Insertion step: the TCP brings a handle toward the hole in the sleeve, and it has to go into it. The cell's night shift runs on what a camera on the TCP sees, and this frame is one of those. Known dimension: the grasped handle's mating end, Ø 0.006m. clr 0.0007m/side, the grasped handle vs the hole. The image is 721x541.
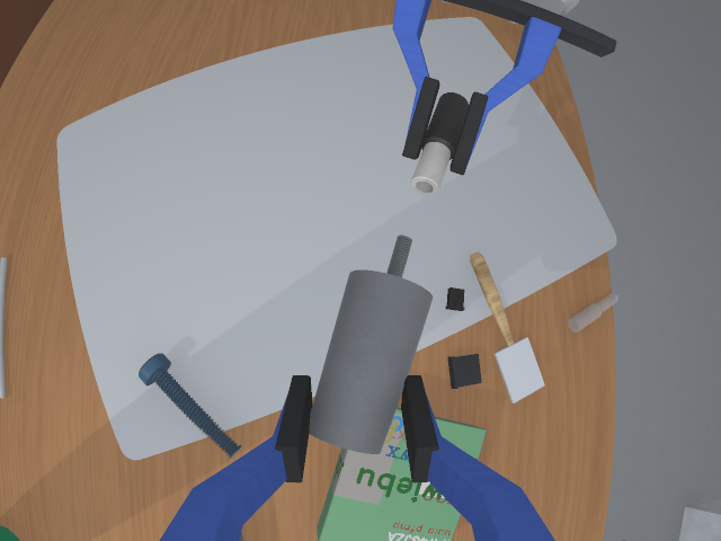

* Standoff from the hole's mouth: 25.9 mm
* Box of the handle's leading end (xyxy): [397, 234, 412, 242]
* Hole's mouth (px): x=424, y=187
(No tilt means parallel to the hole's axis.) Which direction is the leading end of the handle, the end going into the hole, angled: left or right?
left
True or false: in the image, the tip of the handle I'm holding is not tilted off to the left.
False
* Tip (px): x=405, y=238
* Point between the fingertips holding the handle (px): x=356, y=393
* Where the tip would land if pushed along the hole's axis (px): x=424, y=185
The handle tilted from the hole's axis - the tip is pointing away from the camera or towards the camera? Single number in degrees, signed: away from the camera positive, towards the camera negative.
-6
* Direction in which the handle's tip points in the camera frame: [0.29, -0.91, 0.28]
